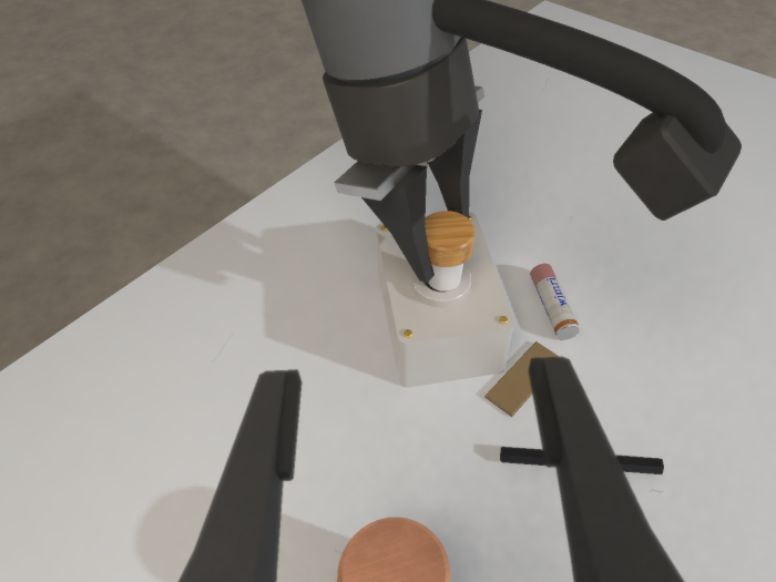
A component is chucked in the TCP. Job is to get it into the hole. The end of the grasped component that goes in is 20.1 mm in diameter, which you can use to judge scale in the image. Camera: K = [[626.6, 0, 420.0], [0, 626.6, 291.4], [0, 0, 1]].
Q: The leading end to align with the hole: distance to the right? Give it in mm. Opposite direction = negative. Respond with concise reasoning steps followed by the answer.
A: Leading end at [443, 278], hole at [441, 277]
Gap along the axis ≈ 0.2 mm
Pushed straight in, it lands at [443, 278]
Its miss has a component of 2.3 px to the right
Scale that way ≈ 1.86 px/mm
Offset = 2.3 / 1.86 = 1.2 mm
Answer: -1.2

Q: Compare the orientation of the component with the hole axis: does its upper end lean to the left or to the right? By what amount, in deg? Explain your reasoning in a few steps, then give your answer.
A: Leading end at [443, 278]
30 mm back along its center line: [446, 238]
If it were straight, that would be at [446, 238]
The difference has a component of 0.0 px to the right
At about 2.0 px/mm, that's 0.0 / 2.0 = 0.0 mm
Its upper end leans asin(0.0 / 30) = 0° that way
Answer: 0 degrees

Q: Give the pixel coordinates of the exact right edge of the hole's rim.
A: [460, 278]

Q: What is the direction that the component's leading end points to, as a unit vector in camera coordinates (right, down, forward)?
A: [-0.01, 0.64, 0.77]

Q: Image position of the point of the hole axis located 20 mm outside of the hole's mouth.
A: [442, 251]

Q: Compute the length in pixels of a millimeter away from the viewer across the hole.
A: 1.4

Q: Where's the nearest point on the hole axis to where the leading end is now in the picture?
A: [441, 277]
